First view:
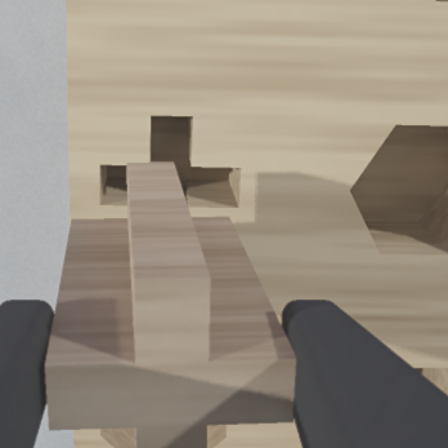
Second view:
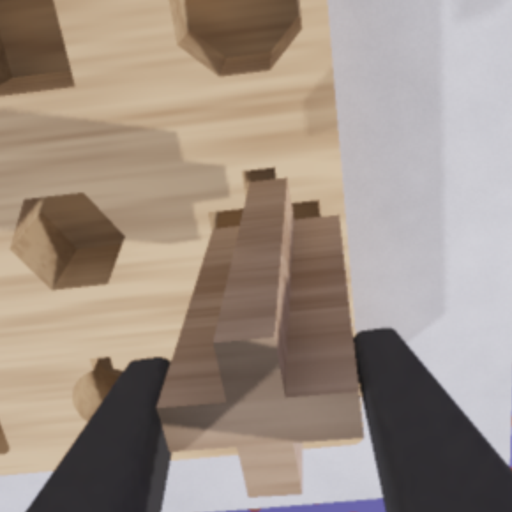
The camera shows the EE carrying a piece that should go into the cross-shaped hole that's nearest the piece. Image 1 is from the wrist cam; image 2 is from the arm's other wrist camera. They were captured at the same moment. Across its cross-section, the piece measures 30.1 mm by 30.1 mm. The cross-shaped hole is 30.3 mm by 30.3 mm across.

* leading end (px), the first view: (150, 239)
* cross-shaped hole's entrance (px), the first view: (170, 186)
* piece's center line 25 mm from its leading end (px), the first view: (157, 286)
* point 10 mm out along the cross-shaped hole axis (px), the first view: (170, 198)
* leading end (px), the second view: (278, 238)
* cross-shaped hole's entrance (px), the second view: (265, 221)
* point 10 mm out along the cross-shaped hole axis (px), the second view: (264, 237)
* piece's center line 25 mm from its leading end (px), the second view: (272, 294)
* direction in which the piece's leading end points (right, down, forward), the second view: [0.06, -0.41, 0.91]
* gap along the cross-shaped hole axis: 21.8 mm
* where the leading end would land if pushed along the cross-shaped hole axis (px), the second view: (277, 202)
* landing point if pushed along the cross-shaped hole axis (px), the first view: (151, 209)
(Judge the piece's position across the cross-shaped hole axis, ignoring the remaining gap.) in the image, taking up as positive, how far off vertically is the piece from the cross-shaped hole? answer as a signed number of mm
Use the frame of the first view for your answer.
-5.0 mm
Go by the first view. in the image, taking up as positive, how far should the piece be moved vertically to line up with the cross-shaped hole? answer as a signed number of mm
+5.0 mm
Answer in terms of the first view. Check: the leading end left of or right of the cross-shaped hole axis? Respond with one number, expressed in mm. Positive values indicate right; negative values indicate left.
-4.1
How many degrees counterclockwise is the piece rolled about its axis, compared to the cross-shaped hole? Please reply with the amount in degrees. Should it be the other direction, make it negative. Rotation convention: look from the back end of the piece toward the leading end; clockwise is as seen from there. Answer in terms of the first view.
1
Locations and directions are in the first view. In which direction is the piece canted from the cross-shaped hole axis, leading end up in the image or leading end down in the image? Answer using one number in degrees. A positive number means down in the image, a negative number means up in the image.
0
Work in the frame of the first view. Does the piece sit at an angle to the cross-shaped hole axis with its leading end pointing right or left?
left
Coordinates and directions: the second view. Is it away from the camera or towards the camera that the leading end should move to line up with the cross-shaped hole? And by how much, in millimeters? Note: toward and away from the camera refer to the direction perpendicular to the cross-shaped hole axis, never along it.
5.5 mm away
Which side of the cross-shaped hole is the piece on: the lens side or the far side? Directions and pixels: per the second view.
the lens side
